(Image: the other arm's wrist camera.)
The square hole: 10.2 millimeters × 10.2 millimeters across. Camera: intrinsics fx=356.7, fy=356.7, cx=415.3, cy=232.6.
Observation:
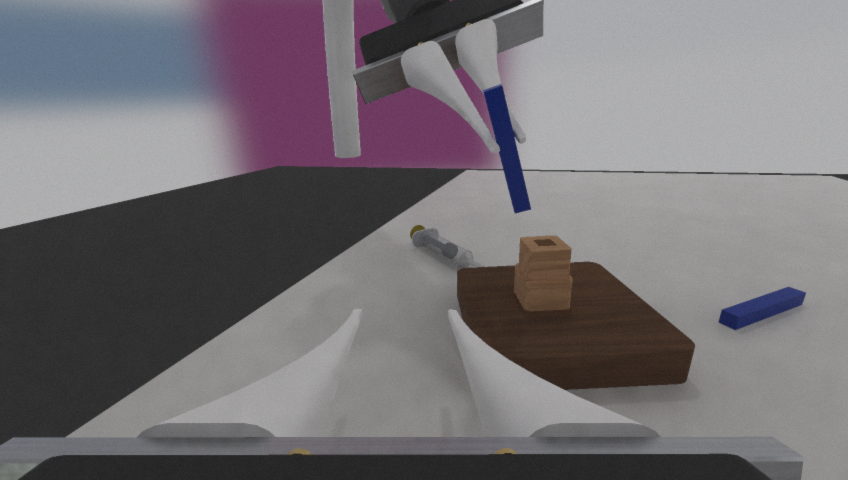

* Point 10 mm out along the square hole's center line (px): [545, 225]
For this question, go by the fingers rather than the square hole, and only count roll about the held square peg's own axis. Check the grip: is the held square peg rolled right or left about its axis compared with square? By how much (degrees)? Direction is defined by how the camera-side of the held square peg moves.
Unclear from this view: somewhere between 29° left and 1° left. I'd look again from closer, or from another side.
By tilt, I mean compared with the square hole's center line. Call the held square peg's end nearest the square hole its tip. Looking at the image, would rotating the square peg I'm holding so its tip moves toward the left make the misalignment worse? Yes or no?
No
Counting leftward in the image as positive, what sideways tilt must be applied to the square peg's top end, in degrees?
-14°
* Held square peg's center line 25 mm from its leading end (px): [511, 166]
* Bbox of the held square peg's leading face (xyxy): [512, 203, 531, 213]
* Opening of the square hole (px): [544, 242]
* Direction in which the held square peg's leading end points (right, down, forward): [0.33, 0.86, 0.39]
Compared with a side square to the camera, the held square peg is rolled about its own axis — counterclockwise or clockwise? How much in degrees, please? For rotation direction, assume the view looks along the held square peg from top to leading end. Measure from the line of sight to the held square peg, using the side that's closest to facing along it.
Hard to tell from this view: somewhere between 18° clockwise and 10° counterclockwise. I'd look again from closer, or from another side.
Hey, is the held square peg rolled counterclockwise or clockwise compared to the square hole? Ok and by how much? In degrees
Unclear from this view: somewhere between 23° clockwise and 5° counterclockwise. I'd look again from closer, or from another side.
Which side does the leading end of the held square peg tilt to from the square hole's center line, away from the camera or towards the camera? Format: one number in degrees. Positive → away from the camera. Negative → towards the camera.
10
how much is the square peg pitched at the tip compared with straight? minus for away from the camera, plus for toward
-10°
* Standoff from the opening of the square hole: 20 mm
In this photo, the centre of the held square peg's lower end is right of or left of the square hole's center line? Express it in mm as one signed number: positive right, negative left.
-13
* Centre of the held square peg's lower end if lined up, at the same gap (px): [547, 208]
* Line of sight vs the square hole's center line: 69°
